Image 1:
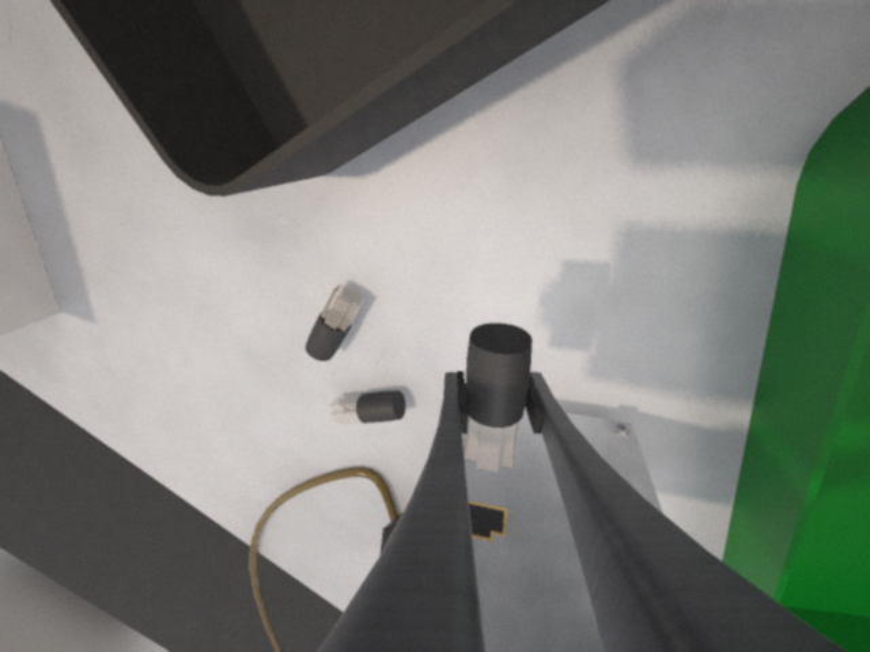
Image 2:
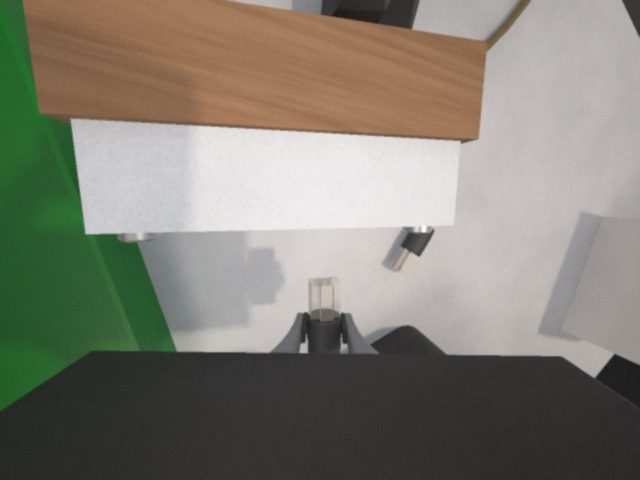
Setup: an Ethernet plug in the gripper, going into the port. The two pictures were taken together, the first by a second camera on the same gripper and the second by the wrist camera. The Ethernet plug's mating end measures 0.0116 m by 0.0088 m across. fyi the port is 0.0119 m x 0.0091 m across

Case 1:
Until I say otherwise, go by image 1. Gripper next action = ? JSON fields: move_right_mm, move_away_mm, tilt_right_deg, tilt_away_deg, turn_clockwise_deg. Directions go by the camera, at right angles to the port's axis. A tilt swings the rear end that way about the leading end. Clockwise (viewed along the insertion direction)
{"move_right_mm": 0.0, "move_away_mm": 0.0, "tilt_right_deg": 0, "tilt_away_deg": 0, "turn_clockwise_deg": 0}
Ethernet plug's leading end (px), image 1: (489, 453)
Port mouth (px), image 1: (482, 517)
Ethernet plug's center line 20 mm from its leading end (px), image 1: (495, 391)
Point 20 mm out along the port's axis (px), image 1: (487, 470)
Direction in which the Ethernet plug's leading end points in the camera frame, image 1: [0.00, 0.89, 0.46]
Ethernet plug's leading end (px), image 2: (324, 279)
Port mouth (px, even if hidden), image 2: (324, 212)
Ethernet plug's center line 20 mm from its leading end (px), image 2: (324, 326)
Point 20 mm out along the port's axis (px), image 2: (324, 263)
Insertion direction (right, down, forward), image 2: [0.00, -0.99, -0.15]
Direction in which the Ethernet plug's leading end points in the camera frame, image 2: [0.00, -0.99, -0.15]
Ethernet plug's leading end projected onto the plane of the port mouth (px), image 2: (324, 212)
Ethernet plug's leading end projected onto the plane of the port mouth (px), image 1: (482, 517)
